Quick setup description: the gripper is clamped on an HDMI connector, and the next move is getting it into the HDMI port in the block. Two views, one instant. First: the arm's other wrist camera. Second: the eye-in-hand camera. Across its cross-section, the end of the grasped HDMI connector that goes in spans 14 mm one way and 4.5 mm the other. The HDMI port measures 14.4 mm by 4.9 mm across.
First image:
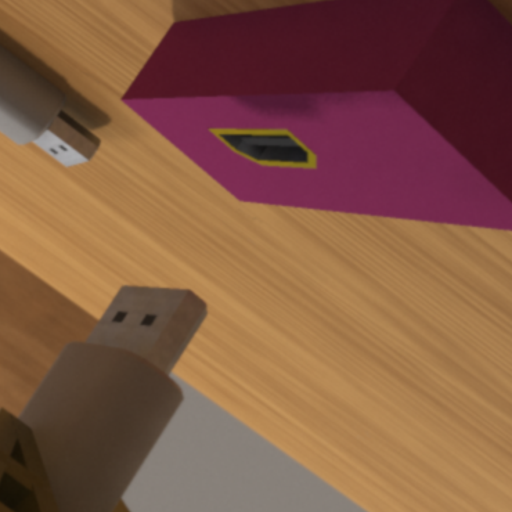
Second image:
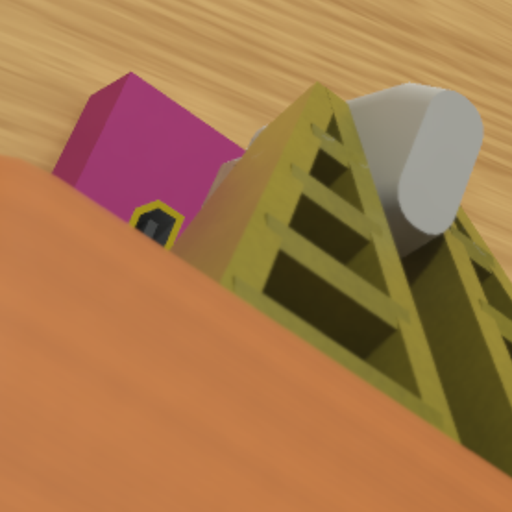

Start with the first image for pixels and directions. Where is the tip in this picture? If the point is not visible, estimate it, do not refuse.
(169, 298)
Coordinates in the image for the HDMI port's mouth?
(267, 147)
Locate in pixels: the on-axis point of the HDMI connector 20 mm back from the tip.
(69, 452)
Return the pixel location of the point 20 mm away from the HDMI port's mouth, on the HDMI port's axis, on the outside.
(163, 300)
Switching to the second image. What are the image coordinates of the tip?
(218, 210)
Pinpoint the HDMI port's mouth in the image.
(140, 257)
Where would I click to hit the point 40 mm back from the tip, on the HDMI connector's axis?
(441, 160)
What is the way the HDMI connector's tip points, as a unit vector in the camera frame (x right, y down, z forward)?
[-0.56, 0.24, 0.79]
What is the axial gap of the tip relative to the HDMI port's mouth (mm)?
19.1 mm
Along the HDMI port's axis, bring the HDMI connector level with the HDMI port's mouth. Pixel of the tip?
(137, 243)
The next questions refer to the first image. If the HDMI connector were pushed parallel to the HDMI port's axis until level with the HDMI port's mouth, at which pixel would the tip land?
(267, 153)
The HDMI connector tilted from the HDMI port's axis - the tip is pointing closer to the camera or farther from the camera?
Farther
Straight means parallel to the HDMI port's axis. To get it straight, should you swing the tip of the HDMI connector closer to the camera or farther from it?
closer
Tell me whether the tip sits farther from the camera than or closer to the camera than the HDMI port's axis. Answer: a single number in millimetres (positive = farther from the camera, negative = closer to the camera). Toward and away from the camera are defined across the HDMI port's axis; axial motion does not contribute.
1.8
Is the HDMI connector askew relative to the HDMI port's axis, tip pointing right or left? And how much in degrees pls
Left, 1°
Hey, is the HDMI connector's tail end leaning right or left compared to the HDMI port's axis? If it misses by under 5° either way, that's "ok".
ok
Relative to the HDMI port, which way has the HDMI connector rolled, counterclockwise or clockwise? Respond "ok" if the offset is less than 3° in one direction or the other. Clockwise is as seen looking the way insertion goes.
ok
